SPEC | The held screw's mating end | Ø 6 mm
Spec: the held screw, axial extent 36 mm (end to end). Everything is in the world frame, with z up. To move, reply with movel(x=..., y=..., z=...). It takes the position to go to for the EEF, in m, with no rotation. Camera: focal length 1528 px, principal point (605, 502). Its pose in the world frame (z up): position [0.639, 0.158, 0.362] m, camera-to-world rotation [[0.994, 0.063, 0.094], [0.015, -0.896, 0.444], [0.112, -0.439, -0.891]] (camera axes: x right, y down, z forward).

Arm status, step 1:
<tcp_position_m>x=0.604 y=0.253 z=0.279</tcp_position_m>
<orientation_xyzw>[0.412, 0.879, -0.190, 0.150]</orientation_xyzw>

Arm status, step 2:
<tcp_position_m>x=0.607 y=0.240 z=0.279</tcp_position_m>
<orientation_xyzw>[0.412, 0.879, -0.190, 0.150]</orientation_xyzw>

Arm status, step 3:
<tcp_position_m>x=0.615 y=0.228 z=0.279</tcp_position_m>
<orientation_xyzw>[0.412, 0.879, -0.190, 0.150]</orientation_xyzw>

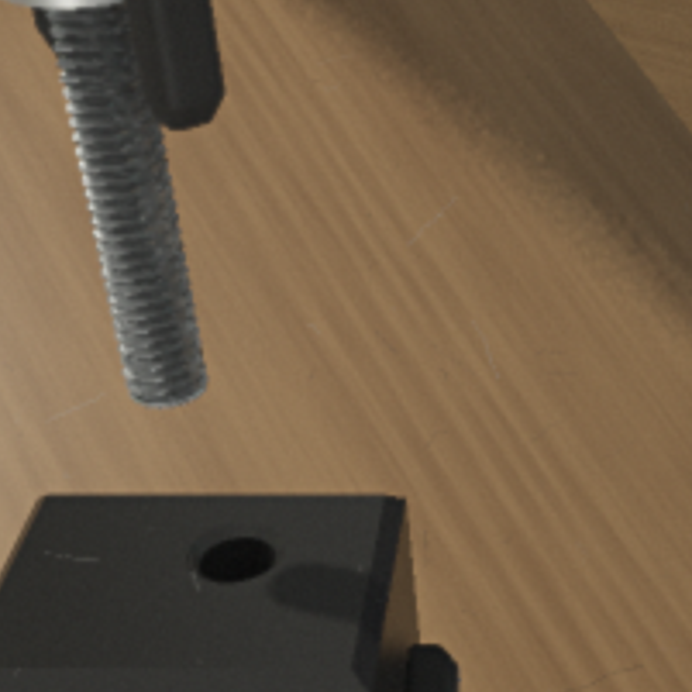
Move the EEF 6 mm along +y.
movel(x=0.615, y=0.234, z=0.279)
